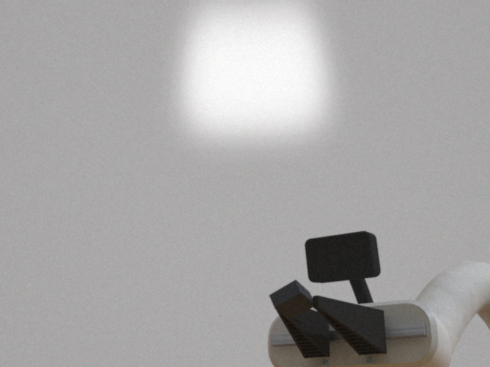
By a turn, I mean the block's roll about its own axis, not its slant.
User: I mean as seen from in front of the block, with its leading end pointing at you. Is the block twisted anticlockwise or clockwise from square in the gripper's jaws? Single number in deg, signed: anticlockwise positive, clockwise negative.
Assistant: 25
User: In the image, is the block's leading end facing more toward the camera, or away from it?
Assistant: Toward
